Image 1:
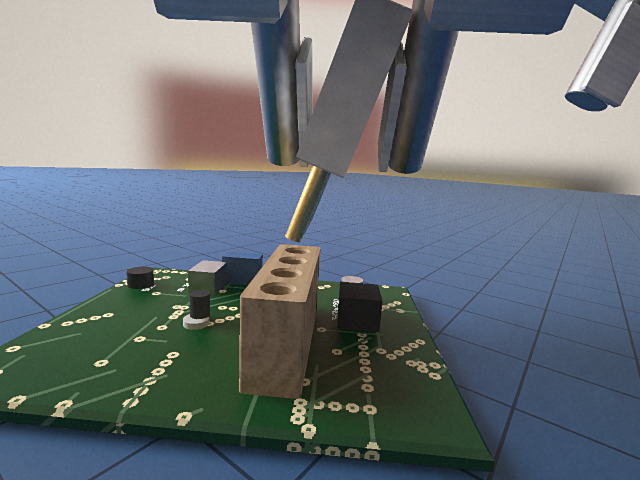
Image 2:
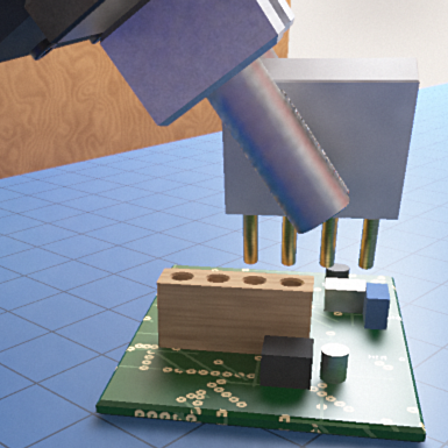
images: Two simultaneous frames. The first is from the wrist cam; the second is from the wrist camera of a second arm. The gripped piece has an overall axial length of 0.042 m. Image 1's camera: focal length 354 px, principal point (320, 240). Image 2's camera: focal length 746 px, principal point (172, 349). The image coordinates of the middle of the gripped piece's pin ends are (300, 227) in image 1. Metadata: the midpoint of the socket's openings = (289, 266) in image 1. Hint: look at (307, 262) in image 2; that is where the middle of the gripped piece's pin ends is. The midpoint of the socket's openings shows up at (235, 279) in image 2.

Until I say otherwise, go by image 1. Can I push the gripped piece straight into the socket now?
No. Tilt the gripped piece's back end 18.5° left and 2.8° to the far side, pivoting on its tip. Shift the gripped piece 0.0018 m left and 0.0150 m to the near side. Then slide it straight in.
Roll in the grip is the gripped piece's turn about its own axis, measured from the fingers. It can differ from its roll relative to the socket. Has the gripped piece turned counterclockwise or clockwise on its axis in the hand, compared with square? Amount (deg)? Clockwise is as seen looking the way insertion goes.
0.1° clockwise
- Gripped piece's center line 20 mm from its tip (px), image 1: (334, 142)
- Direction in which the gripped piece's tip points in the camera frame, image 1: [-0.38, 0.90, 0.23]
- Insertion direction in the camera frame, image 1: [-0.06, 0.97, 0.22]
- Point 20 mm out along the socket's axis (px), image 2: (238, 188)
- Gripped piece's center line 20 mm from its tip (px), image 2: (312, 180)
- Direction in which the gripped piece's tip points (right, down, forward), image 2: [0.08, 0.71, 0.70]
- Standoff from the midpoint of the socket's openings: 0.0046 m
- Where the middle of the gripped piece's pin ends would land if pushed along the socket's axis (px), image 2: (306, 283)
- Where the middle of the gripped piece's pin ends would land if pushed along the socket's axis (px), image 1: (299, 247)
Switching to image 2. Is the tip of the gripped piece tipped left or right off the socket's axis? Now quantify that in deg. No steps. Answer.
1.4° right
